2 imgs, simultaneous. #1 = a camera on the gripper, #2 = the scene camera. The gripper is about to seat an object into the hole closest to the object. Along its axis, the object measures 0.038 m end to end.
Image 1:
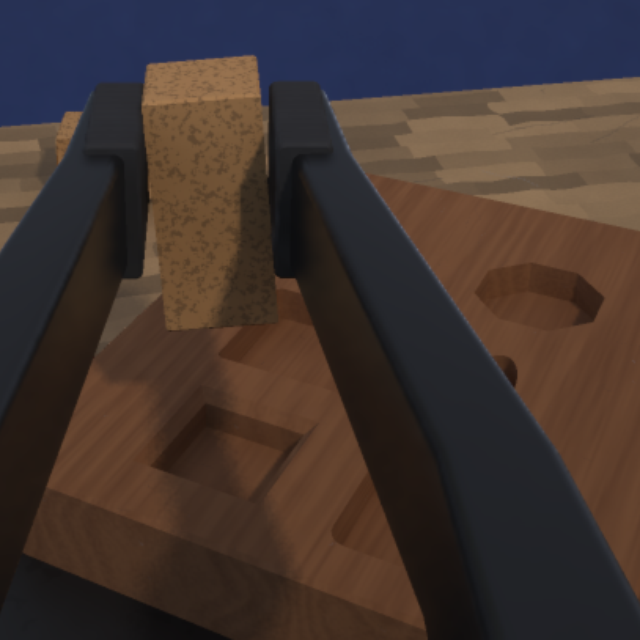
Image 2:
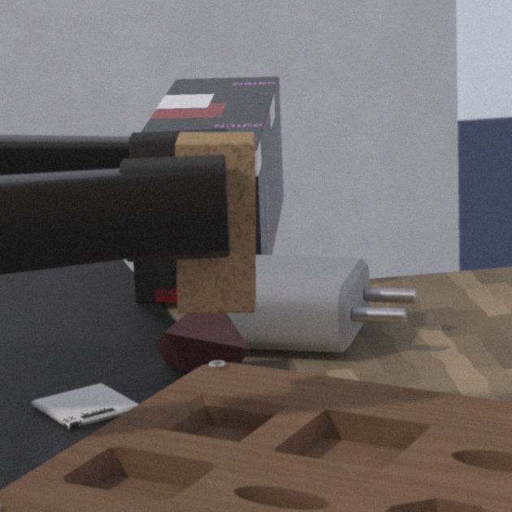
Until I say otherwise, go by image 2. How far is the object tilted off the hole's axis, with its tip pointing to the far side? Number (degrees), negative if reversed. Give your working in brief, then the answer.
Tip at (217, 304)
30 mm back along its center line: (216, 173)
If it were straight, that would be at (211, 175)
The difference has a component of 1.9 px to the far side
At about 1.0 px/mm, that's 1.9 / 1.0 = 1.9 mm
Its top leans asin(1.9 / 30) = 4° that way, so its tip points to the near side
=> -4

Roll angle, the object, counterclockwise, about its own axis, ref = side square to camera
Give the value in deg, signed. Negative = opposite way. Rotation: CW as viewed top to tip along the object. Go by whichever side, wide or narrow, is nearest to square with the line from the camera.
-2

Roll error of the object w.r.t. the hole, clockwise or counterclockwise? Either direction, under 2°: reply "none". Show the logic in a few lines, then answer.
Across its tip, its midline runs from (181, 304) to (253, 303)
Matched to the hole, that would run from (186, 300) to (249, 308)
So it's rolled about 29° counterclockwise
=> counterclockwise
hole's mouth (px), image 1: (228, 440)
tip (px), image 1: (222, 300)
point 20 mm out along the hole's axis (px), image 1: (226, 339)
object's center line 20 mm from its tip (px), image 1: (211, 187)
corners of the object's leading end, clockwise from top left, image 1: (172, 279), (270, 271), (275, 323), (169, 331)
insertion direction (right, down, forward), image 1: [0.02, 0.93, 0.38]
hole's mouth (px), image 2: (220, 416)
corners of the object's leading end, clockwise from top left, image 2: (183, 296), (253, 295), (253, 312), (179, 313)
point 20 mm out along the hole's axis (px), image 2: (215, 334)
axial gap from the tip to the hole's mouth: 27.0 mm
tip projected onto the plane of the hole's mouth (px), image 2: (223, 415)
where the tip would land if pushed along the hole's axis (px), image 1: (224, 438)

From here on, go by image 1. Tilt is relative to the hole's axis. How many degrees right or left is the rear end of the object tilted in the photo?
4° left.

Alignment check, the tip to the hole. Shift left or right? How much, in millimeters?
0.5 mm right
